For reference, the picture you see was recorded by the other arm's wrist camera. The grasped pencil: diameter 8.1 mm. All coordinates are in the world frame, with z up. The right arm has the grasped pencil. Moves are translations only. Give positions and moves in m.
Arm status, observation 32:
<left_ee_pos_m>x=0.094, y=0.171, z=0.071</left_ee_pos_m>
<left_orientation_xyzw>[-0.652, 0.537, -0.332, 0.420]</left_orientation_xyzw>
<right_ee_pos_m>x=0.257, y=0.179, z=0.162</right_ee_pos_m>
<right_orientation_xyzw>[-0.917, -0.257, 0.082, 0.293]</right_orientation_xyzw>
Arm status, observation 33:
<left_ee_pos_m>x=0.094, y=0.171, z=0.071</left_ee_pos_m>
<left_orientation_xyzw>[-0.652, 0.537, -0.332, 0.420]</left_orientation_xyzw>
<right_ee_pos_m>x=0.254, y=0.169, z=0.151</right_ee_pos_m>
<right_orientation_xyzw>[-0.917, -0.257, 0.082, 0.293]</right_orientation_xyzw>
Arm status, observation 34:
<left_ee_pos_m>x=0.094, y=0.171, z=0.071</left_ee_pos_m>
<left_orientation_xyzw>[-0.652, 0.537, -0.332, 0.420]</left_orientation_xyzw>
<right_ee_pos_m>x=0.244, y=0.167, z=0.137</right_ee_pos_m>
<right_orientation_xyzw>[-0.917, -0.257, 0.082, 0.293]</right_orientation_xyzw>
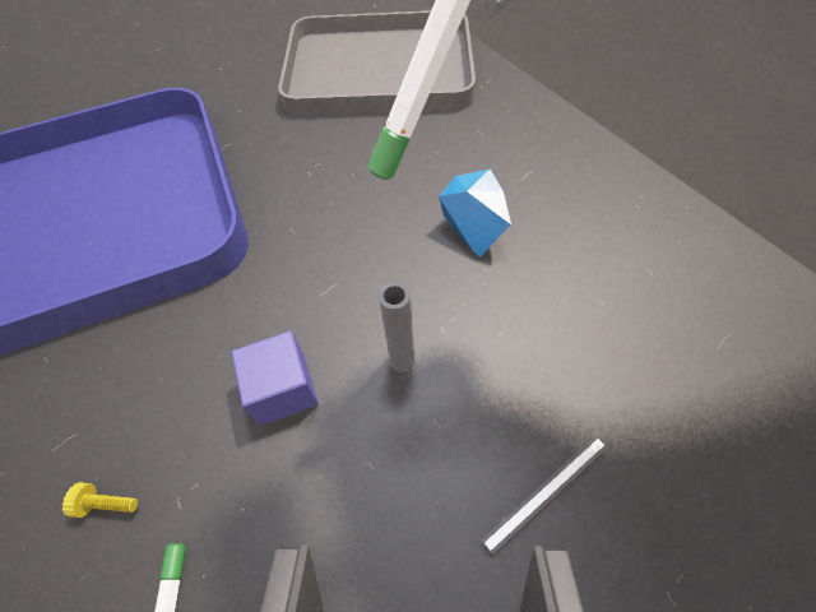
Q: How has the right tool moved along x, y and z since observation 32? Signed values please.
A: x=-0.013, y=-0.012, z=-0.025
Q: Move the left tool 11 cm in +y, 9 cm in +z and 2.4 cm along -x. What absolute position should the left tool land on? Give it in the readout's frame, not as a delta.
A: x=0.070, y=0.281, z=0.161
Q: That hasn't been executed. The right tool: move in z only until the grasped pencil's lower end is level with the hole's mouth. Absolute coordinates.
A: x=0.244, y=0.167, z=0.070
